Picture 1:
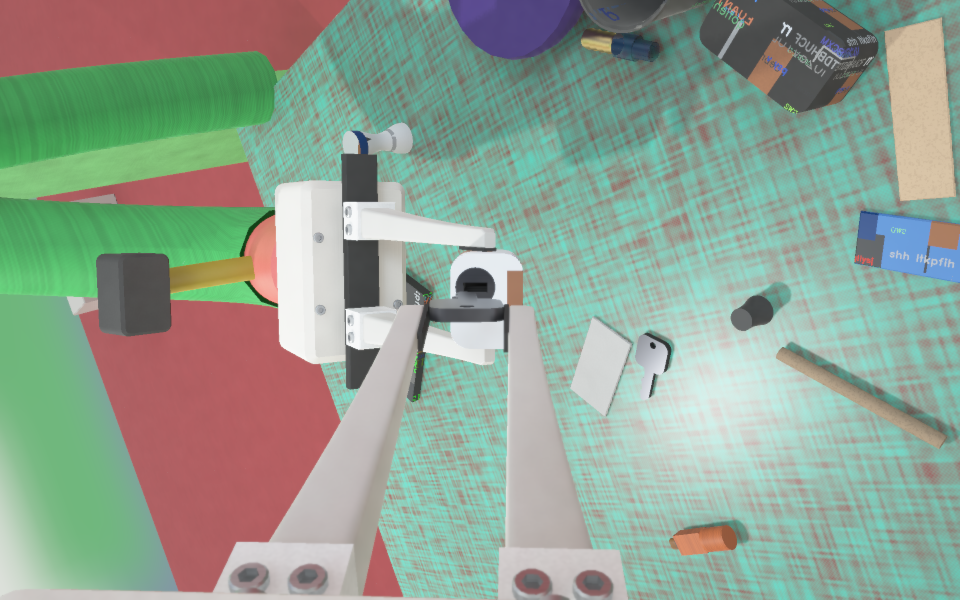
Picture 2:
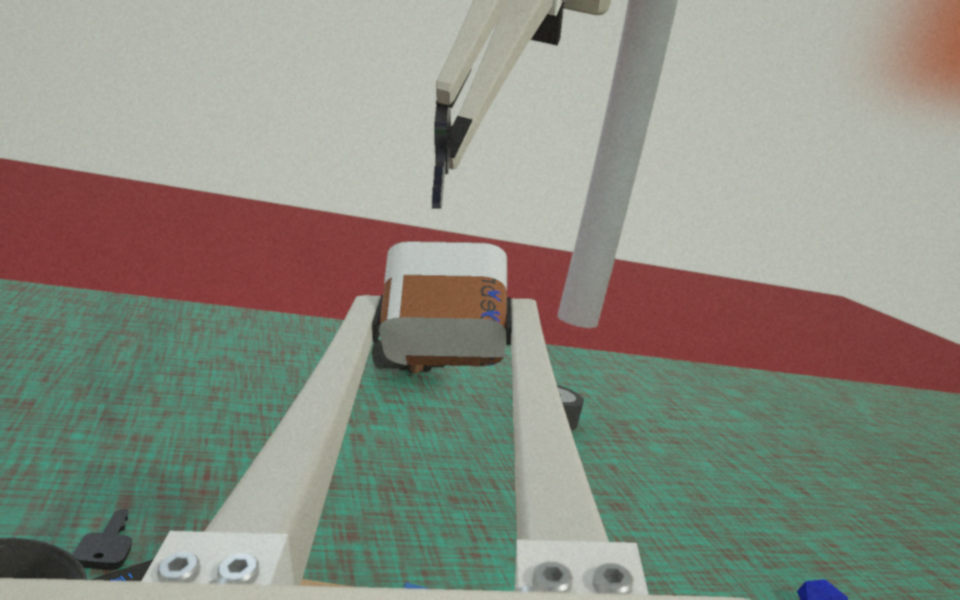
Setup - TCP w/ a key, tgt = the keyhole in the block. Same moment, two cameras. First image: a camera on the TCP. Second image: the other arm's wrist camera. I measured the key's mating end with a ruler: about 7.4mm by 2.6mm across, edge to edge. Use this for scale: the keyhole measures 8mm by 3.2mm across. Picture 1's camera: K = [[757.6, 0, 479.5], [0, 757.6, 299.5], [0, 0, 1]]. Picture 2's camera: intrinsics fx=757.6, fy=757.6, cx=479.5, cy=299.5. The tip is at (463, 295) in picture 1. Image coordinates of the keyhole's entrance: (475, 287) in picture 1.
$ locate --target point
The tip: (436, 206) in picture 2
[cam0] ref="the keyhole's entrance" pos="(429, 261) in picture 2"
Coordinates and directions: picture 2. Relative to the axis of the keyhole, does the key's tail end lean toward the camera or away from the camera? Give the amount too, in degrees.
4° away
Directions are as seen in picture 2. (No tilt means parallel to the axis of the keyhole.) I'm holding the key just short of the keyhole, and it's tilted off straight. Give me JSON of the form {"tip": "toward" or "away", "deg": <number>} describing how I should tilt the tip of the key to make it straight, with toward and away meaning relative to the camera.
{"tip": "away", "deg": 4}
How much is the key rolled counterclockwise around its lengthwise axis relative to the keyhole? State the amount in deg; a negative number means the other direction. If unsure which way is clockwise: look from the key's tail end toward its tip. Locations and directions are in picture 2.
0
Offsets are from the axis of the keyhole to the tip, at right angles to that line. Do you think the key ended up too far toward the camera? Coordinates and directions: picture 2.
Yes
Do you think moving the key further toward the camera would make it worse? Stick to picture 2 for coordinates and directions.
Yes
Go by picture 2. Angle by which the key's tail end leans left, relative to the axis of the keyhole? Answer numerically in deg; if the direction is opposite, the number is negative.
-1
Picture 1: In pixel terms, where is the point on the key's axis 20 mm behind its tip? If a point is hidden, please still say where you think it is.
(465, 304)
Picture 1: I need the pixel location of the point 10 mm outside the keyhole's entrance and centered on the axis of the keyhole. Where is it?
(474, 290)
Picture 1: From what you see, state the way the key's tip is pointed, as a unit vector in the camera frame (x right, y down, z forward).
[-0.05, -0.13, 0.99]
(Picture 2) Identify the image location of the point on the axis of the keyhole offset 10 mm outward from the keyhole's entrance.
(432, 232)
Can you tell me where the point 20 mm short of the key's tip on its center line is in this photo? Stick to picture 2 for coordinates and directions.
(440, 157)
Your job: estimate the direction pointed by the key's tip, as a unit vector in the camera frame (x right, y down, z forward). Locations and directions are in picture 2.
[-0.03, 0.79, -0.61]
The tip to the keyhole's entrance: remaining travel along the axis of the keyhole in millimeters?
17 mm
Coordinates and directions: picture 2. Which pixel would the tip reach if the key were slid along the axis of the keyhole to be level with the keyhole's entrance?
(432, 253)
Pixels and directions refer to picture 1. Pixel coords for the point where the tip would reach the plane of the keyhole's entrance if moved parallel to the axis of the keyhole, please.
(465, 290)
